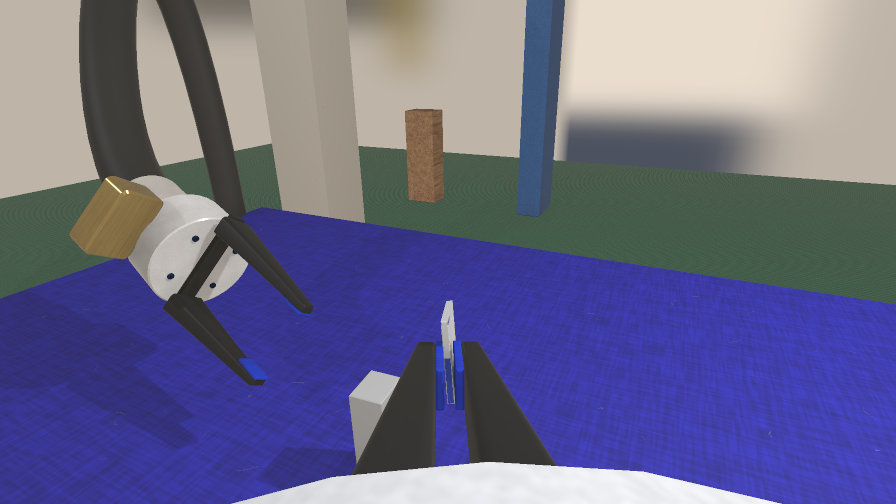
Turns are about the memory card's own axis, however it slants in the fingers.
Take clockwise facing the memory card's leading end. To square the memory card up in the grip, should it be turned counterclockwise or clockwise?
Counterclockwise

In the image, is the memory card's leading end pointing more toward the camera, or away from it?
Away
